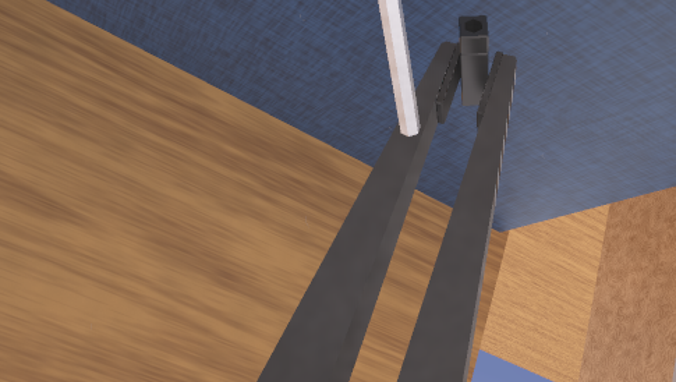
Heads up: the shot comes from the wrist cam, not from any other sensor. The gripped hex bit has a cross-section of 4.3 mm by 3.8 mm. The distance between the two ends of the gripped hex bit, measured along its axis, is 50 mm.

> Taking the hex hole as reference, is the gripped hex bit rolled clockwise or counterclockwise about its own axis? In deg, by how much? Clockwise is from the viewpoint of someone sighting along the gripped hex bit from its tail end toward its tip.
Unclear from this view: somewhere between 34.0° clockwise and 6.0° clockwise. A closer look or another angle would help.

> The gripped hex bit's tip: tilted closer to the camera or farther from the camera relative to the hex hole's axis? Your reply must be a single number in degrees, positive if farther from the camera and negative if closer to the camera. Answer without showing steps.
-14.0

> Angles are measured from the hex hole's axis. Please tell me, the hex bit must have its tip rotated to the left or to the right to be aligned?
To the left.

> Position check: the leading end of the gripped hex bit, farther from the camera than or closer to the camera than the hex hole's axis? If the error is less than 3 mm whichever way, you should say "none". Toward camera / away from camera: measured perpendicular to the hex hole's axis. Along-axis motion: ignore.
closer

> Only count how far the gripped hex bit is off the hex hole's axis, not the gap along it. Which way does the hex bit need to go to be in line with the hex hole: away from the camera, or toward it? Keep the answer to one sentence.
It needs to go away from the camera.

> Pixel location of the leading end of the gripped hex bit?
[410, 130]

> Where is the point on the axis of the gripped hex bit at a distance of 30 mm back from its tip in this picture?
[391, 8]

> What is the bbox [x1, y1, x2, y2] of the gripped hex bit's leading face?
[401, 124, 420, 137]

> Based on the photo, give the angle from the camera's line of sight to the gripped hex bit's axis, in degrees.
51.2°

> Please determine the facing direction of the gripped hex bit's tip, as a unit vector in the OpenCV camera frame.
[0.08, 0.82, 0.56]

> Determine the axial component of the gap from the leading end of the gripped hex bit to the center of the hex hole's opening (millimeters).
10.5 mm

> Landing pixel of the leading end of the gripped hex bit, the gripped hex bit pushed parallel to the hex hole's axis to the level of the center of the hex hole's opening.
[414, 159]

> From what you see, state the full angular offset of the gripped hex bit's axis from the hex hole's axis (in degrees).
14.2°
